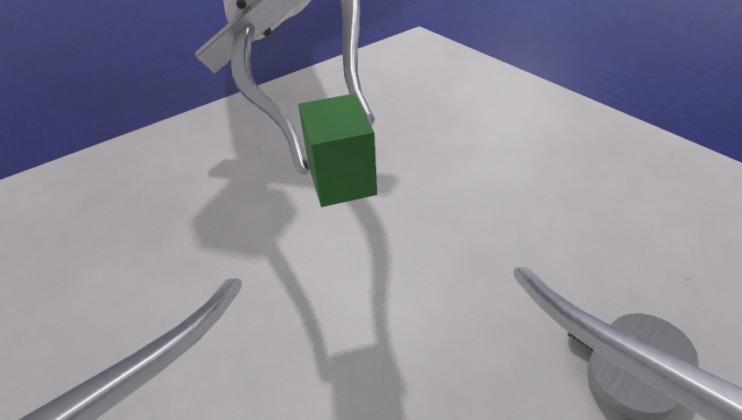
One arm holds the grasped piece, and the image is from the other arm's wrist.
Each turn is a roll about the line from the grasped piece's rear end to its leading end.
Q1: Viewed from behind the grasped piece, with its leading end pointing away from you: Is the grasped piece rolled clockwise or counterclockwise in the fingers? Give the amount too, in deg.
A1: Counterclockwise, 32°
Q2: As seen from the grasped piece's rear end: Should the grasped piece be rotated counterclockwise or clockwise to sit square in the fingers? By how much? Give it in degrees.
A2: Clockwise, 32°
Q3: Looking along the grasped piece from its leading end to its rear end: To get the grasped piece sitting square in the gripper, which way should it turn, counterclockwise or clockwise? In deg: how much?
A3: Counterclockwise, 32°
